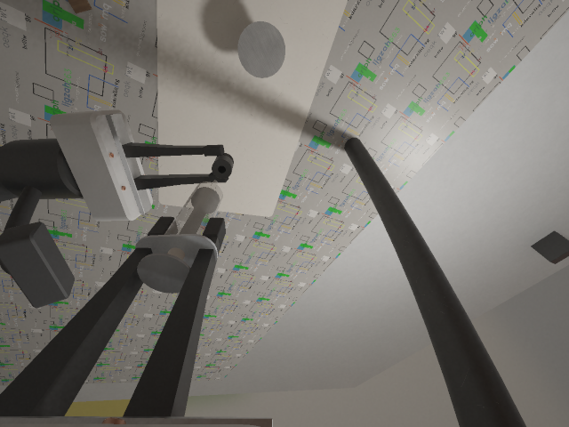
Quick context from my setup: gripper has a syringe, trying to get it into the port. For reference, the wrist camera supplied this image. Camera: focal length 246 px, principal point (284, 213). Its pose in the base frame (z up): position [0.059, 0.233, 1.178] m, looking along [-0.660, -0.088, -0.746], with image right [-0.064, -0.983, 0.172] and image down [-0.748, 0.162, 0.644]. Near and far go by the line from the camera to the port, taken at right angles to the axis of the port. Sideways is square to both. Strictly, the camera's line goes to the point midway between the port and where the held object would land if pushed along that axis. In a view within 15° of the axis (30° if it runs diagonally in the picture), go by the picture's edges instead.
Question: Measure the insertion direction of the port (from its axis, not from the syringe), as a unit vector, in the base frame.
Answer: [-0.25, -0.03, -0.97]
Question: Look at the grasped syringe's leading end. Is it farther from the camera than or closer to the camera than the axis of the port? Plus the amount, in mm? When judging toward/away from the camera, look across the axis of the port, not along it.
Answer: 1 mm farther
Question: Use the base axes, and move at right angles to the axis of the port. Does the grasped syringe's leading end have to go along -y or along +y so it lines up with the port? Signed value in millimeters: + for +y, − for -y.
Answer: -1
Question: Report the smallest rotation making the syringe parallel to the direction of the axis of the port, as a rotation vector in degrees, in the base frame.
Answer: [7, 5, -2]
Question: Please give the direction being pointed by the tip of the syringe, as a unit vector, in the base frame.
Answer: [-0.16, -0.15, -0.98]
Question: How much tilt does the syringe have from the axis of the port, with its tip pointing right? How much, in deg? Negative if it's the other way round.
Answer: 4
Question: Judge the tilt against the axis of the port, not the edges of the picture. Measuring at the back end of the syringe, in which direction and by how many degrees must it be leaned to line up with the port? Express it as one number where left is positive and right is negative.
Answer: -4°
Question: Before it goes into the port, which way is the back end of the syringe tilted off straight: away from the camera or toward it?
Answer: The back end is tilted 8° away from the camera.
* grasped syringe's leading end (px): (215, 182)
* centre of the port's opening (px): (221, 169)
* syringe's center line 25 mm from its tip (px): (207, 196)
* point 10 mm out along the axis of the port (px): (220, 172)
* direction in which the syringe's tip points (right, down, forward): [-0.01, -0.53, 0.85]
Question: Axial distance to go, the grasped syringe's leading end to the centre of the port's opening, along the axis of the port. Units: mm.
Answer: Can't tell exactly at this size: about 33 to 59 mm. A closer look would settle it.
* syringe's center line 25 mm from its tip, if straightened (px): (211, 193)
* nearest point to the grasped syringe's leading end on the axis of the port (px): (217, 182)
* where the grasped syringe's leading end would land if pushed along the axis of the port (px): (220, 169)
